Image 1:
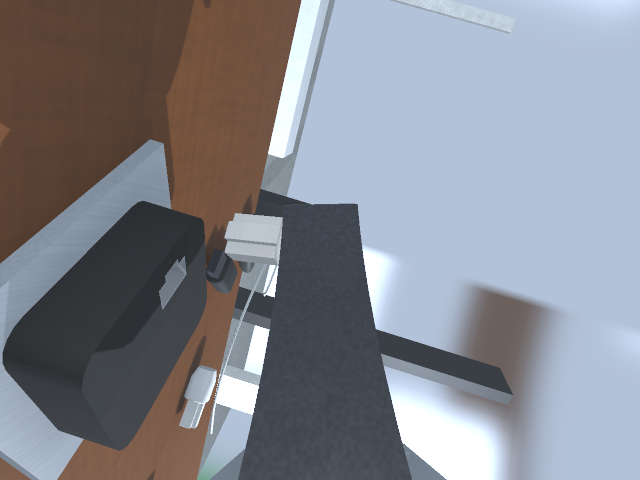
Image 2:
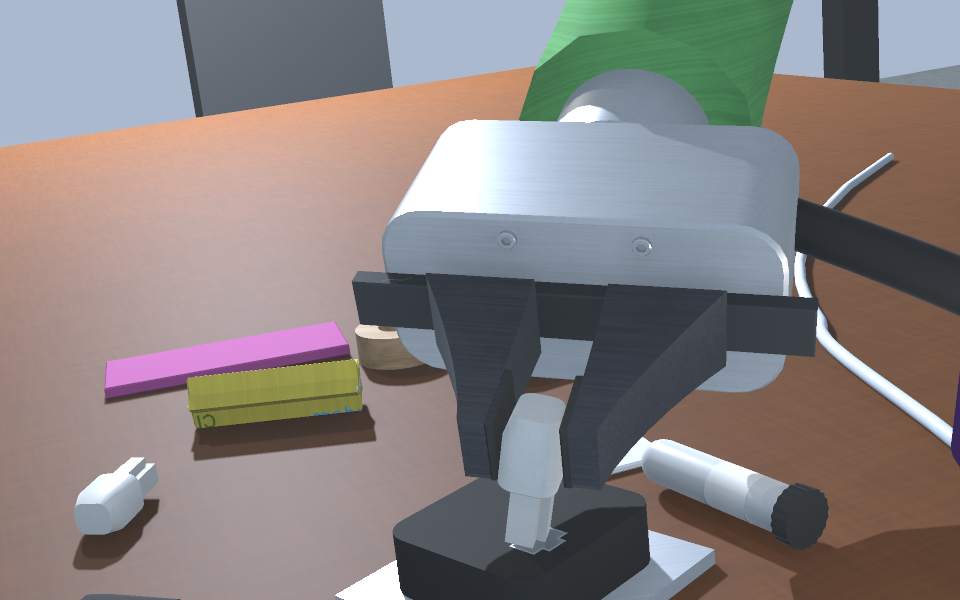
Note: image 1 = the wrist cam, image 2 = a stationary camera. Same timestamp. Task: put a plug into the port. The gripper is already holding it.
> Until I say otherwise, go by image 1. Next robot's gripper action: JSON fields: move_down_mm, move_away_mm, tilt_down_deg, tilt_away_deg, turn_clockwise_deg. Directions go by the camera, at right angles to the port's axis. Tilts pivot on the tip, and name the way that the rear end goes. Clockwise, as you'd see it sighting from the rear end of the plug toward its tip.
{"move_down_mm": 16.6, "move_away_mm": -1.7, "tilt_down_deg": 9, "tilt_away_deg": 12, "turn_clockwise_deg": 27}
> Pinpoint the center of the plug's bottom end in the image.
x=233, y=236
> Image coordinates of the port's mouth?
x=173, y=282
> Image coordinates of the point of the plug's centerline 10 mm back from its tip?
x=267, y=240
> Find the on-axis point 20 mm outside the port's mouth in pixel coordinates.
x=244, y=304
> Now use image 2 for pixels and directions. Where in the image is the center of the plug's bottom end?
x=524, y=531
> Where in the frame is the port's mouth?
x=538, y=539
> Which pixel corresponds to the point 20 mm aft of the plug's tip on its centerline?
x=533, y=459
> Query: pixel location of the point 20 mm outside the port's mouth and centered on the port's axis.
x=531, y=465
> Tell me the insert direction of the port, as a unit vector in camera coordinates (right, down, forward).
[0.10, 0.96, 0.27]
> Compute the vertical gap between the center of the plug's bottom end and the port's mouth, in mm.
11
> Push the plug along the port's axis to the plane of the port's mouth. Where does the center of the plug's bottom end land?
x=528, y=573
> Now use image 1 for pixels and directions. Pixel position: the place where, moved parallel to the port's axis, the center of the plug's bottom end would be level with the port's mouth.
x=196, y=225
